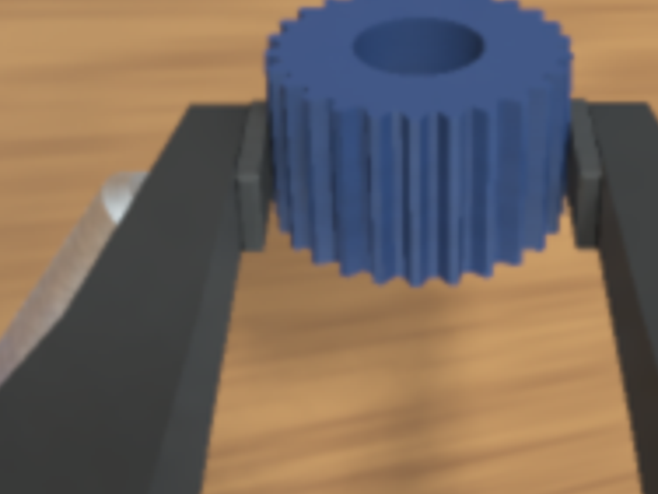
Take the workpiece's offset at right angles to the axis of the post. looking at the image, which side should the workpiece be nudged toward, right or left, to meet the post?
left
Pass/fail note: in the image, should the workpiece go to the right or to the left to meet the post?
To the left
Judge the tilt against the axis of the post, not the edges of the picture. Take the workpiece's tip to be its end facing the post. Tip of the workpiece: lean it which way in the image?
Left
